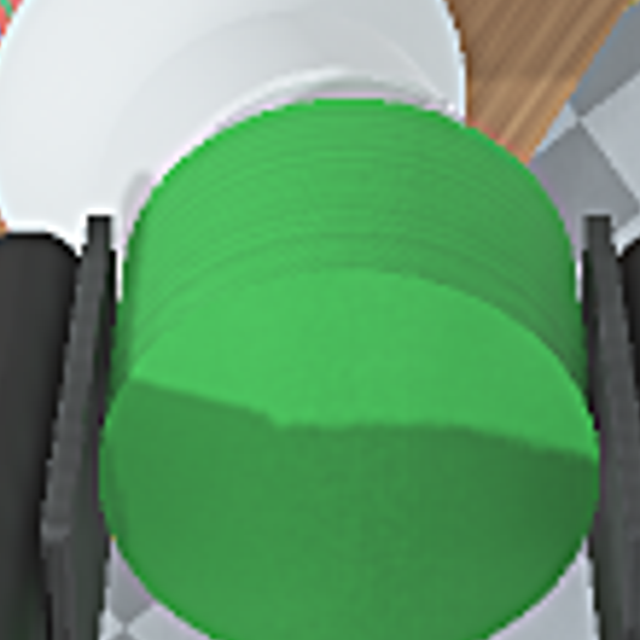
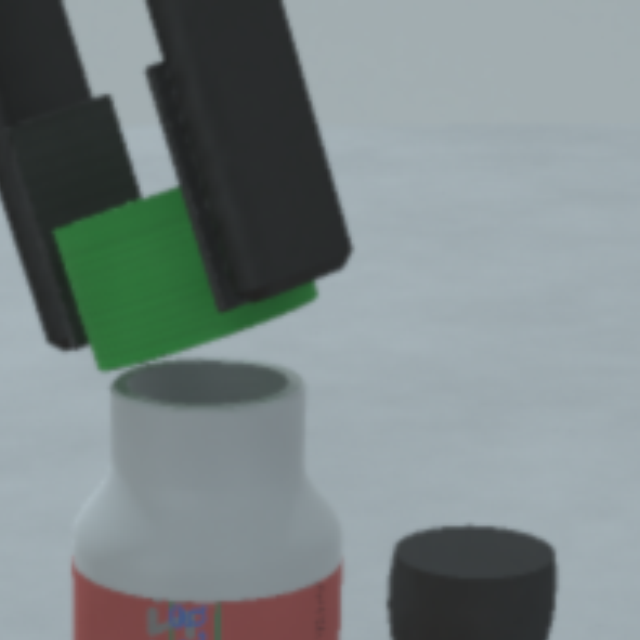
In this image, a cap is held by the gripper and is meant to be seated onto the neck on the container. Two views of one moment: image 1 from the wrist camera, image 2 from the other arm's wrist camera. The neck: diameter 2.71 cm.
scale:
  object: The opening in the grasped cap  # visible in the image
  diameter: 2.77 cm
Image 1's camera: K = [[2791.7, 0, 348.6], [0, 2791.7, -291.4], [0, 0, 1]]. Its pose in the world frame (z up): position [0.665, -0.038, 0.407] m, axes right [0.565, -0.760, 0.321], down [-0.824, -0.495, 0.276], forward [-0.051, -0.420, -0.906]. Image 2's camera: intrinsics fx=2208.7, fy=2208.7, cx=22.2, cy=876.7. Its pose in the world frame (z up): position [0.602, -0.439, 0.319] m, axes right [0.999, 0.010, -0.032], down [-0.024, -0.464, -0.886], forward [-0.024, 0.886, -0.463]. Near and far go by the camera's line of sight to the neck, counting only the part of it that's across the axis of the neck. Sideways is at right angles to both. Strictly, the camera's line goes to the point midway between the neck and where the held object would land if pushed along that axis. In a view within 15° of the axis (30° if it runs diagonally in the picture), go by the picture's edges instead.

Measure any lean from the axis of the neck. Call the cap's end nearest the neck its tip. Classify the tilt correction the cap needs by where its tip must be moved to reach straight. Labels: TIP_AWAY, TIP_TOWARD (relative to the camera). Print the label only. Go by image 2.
TIP_AWAY
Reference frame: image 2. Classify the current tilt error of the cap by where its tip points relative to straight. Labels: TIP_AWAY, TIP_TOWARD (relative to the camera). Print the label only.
TIP_TOWARD
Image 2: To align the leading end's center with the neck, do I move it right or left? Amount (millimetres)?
0.0 mm
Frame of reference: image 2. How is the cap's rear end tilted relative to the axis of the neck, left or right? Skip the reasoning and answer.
Left
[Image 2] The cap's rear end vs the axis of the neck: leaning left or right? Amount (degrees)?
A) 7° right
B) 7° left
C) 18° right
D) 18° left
D
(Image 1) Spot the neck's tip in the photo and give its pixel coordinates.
(320, 247)
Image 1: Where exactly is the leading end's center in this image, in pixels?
(349, 289)
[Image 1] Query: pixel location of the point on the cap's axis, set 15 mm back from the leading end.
(349, 431)
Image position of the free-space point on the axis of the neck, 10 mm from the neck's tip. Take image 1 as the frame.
(366, 314)
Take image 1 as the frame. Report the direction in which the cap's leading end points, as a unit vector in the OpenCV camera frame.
[0.00, -0.41, 0.91]
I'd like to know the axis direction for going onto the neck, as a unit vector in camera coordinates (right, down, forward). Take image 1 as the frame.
[-0.32, -0.28, 0.91]
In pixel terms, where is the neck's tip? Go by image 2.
(207, 382)
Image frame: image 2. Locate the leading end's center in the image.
(208, 334)
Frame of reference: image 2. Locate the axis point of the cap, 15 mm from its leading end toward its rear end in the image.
(174, 225)
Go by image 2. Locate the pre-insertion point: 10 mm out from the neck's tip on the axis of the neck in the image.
(208, 308)
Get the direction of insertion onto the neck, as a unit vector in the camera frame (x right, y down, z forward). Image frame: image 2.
[0.03, 0.89, 0.46]
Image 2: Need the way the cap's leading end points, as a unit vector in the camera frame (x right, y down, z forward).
[0.32, 0.91, 0.27]
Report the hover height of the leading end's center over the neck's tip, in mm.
6.6 mm
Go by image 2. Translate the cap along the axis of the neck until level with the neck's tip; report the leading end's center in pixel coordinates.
(207, 381)
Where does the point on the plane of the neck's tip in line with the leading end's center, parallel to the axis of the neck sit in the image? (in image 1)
(319, 246)
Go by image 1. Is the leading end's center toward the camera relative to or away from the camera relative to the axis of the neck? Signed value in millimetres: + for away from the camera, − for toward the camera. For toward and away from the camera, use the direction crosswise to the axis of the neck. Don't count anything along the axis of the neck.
-0.1
